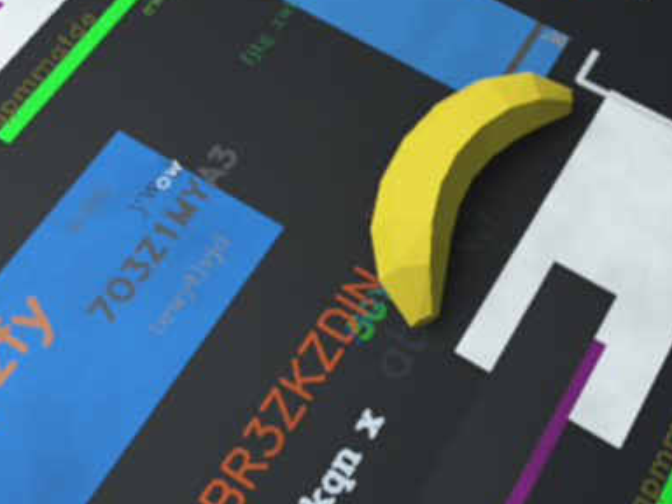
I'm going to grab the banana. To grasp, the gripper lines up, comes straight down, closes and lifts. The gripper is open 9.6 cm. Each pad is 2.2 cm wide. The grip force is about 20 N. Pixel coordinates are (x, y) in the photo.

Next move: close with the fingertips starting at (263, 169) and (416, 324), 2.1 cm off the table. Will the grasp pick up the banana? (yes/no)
no
